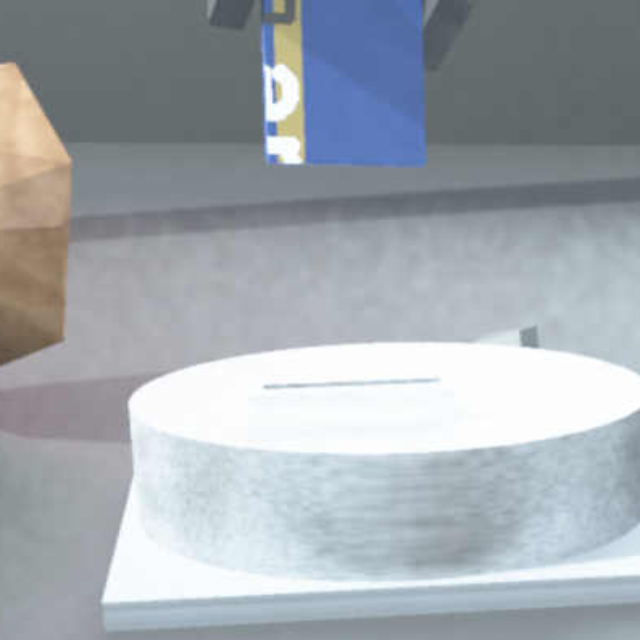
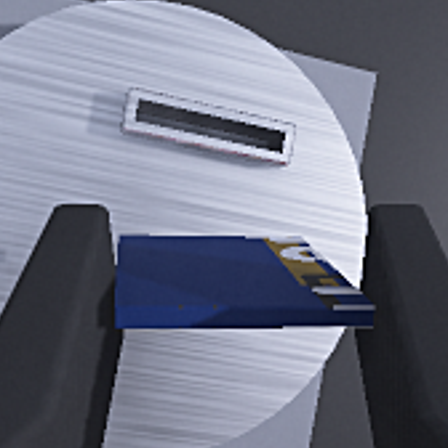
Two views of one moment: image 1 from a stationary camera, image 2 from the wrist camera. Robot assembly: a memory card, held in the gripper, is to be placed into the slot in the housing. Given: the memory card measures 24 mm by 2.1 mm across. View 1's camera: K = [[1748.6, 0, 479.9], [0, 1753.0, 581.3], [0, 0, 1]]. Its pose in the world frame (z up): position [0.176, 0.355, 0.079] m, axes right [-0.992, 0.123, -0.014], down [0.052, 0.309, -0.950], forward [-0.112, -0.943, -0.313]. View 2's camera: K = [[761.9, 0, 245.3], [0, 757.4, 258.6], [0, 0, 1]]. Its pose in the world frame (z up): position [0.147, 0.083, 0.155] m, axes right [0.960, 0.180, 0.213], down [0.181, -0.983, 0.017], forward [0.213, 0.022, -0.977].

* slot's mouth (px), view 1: [352, 383]
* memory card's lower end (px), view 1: [346, 165]
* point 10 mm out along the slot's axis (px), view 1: [349, 314]
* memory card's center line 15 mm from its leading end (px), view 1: [343, 62]
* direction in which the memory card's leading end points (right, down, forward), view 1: [0.02, 1.00, 0.09]
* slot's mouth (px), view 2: [211, 126]
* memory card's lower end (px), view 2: [211, 243]
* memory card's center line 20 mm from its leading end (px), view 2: [231, 283]
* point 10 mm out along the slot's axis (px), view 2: [222, 116]
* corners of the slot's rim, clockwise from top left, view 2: [138, 98], [286, 131], [282, 153], [134, 120]
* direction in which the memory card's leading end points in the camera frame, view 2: [-0.15, -0.23, 0.96]
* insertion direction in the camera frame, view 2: [-0.21, -0.02, 0.98]
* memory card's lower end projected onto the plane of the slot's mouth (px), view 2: [182, 244]
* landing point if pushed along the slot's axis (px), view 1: [353, 356]
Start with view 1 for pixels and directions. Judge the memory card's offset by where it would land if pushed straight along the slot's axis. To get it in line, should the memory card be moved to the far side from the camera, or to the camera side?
To the camera side, 21 mm.
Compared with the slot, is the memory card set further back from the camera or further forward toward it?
Further back
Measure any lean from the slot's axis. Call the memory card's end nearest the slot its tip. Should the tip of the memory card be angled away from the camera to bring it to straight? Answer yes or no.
yes
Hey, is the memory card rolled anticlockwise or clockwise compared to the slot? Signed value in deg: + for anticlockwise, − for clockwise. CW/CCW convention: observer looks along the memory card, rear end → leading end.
+10
